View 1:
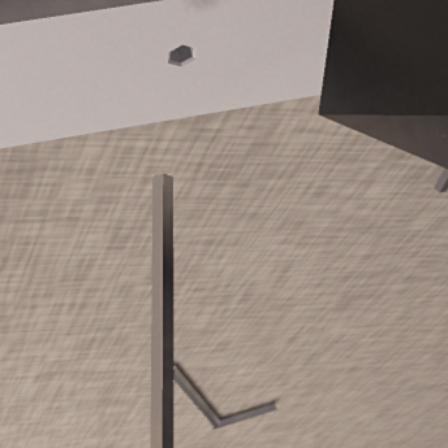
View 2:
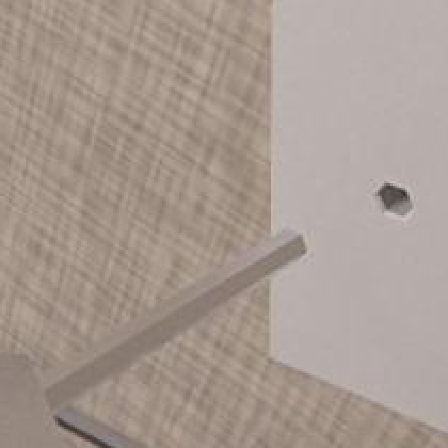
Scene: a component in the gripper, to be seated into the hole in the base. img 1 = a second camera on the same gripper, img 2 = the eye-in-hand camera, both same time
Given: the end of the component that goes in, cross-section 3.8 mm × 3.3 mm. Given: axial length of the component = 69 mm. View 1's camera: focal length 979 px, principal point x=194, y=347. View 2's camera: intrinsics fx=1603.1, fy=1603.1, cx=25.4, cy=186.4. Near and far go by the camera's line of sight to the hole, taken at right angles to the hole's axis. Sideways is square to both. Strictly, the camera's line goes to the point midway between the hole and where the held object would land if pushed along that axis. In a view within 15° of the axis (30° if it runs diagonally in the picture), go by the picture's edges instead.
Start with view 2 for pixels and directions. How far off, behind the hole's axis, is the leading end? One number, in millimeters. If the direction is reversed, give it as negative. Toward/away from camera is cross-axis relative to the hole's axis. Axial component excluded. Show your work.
View 2: leading end at x=293, y=244, hole at x=394, y=202
View 1: leading end at x=162, y=178, hole at x=182, y=55
Let g be the gap along the axis, d the offset away from view 2's camera, and s the offset downward in view 2
s ≈ -4.7 mm
In view 2 it looks 10.8 mm out along the axis: 0.68 g + 0.73 d + 0.01 s = 10.8
In view 1 it looks -8.6 mm across the axis (right is positive): 0.69 d + 0.72 s = -8.6
Solving: g = 24.1 mm, d = -7.6 mm
Final answer: -7.6
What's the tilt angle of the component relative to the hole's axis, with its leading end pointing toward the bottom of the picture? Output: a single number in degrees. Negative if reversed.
7
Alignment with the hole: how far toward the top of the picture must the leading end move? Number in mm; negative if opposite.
-4.7
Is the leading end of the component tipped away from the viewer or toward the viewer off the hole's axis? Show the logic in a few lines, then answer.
Leading end at x=293, y=244
30 mm back along its center line: x=131, y=342
If it were straight, that would be at x=130, y=400
The difference has a component of 34.8 px toward the viewer
At about 6.17 px/mm, that's 34.8 / 6.17 = 5.6 mm
Its rear end leans asin(5.6 / 30) = 11° that way, so its leading end points away from the viewer
Final answer: Away
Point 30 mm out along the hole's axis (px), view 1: x=225, y=201
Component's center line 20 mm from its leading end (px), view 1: x=162, y=289
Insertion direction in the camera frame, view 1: [-0.23, -0.89, 0.38]
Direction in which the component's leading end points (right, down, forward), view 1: [-0.01, -0.91, 0.40]
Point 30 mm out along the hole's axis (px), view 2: x=260, y=336
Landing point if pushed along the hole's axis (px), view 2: x=399, y=141
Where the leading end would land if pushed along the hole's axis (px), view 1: x=131, y=63
